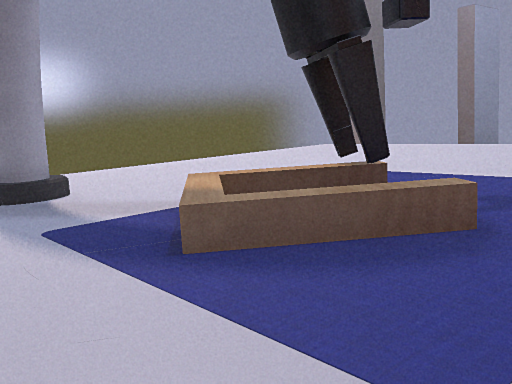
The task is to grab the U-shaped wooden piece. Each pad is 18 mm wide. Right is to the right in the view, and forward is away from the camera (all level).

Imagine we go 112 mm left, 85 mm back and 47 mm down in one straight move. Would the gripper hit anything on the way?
Yes
